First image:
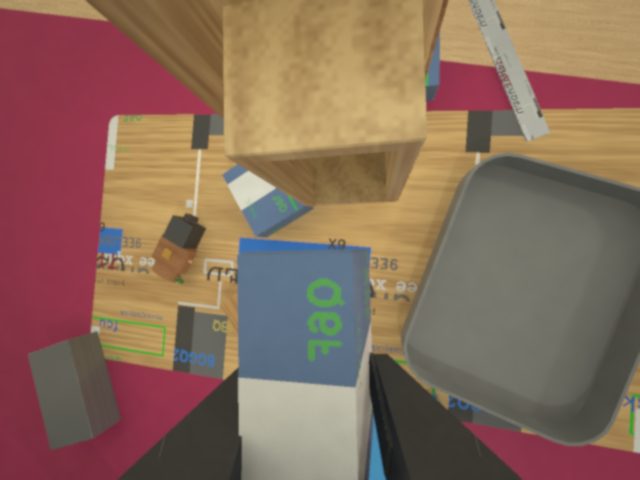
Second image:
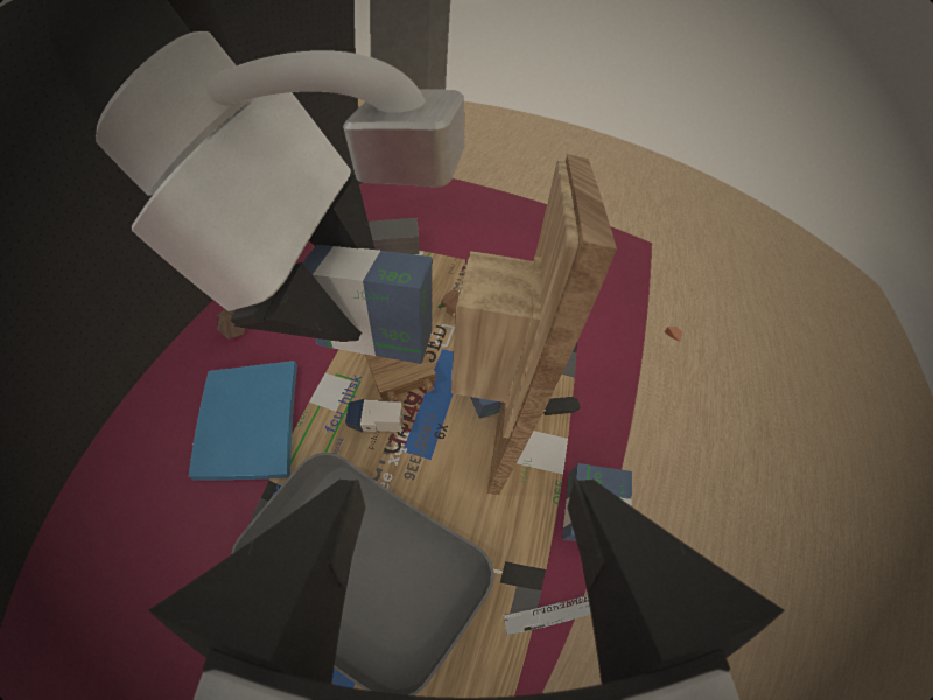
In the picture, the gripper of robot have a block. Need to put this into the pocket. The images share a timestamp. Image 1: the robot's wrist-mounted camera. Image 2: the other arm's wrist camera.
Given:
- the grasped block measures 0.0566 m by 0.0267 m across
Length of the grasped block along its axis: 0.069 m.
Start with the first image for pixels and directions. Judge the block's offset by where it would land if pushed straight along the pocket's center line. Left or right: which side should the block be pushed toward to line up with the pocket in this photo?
right

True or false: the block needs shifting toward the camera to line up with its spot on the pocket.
True
